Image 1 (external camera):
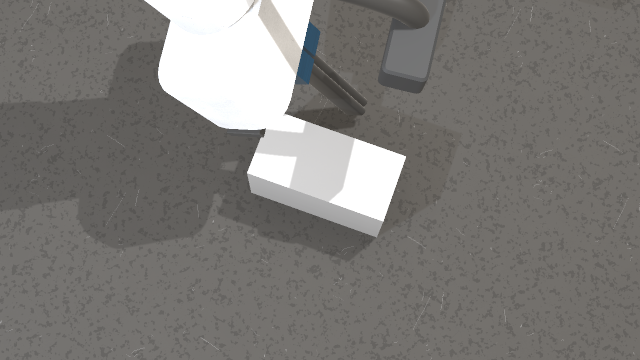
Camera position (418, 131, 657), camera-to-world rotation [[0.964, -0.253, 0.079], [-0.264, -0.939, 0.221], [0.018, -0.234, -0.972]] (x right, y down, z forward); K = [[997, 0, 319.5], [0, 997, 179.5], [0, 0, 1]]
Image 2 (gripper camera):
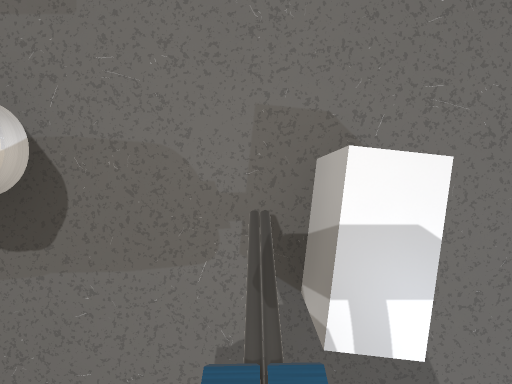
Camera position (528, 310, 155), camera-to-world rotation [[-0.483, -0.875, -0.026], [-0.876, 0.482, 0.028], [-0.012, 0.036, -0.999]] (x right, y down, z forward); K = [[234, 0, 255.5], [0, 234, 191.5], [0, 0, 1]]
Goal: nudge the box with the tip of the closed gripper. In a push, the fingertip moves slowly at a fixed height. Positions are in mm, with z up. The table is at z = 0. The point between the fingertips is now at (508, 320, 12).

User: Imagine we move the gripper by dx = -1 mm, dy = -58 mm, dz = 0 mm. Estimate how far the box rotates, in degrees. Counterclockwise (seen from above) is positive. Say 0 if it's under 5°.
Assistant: -14

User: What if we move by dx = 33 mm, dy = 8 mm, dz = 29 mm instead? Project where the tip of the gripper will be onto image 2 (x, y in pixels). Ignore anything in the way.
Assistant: (211, 177)

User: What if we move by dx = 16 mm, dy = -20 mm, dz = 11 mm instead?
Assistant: (277, 181)
